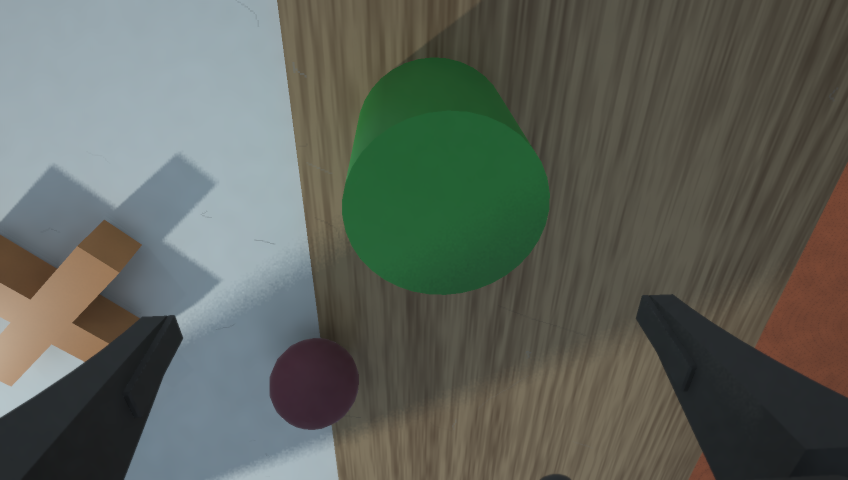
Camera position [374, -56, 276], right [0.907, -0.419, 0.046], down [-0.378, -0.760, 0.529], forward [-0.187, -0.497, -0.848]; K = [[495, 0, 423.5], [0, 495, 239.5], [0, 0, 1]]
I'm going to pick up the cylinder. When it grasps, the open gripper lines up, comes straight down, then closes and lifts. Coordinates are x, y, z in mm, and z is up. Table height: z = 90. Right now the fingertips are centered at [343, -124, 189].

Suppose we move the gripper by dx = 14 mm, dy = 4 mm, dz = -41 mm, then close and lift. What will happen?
It's held firmly, and lifts cleanly.
